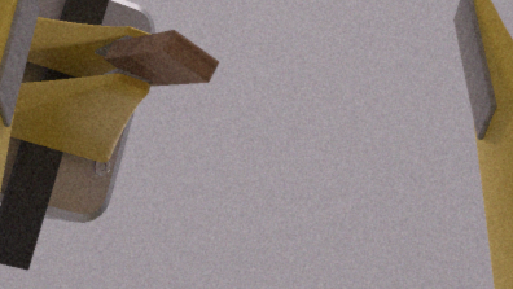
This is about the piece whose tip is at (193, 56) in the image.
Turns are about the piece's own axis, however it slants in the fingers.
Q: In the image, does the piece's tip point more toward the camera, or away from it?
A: Toward
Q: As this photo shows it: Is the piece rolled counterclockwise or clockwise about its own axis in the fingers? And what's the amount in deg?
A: Clockwise, 14 deg
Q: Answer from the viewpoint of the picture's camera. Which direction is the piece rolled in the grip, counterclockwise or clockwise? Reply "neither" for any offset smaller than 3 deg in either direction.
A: Clockwise
